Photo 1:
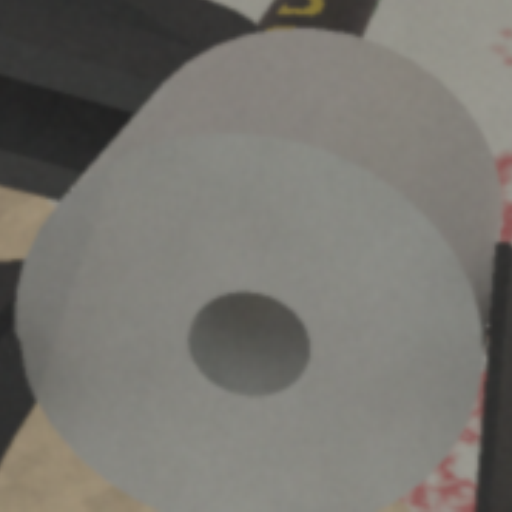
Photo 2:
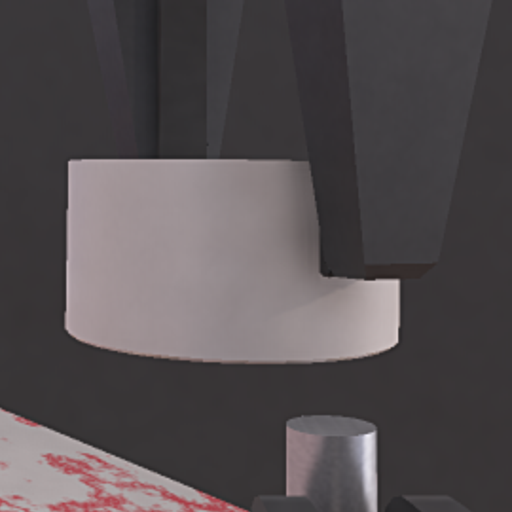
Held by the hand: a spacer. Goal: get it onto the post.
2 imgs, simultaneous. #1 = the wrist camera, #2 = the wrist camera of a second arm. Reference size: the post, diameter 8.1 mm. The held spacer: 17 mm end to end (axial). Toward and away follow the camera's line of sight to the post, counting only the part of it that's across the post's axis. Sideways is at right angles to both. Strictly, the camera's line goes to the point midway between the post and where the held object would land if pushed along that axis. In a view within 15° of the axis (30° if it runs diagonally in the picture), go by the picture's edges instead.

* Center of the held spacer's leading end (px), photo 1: (313, 203)
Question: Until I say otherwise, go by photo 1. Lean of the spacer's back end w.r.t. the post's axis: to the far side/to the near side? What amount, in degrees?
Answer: 1 deg to the far side
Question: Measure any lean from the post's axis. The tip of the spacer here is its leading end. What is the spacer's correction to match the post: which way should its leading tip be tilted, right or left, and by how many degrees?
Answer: Left, 2 degrees
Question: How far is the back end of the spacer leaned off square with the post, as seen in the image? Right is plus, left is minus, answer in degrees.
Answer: -2°
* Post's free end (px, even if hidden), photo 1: (217, 202)
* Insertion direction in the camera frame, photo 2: [0.00, 1.00, -0.03]
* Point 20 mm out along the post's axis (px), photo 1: (132, 357)
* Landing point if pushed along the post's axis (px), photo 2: (228, 405)
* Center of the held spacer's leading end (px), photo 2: (228, 331)
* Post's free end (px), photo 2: (330, 425)
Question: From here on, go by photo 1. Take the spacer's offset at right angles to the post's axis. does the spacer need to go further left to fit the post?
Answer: yes
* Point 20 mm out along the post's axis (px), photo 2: (329, 206)
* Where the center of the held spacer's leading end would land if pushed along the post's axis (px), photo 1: (331, 156)
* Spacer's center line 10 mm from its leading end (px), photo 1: (279, 279)
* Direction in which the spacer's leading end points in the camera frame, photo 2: [-0.02, 1.00, 0.00]
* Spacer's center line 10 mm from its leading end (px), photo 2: (230, 232)
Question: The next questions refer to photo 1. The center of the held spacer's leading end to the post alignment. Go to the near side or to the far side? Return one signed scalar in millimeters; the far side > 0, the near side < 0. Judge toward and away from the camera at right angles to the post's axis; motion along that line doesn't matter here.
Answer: 9.1
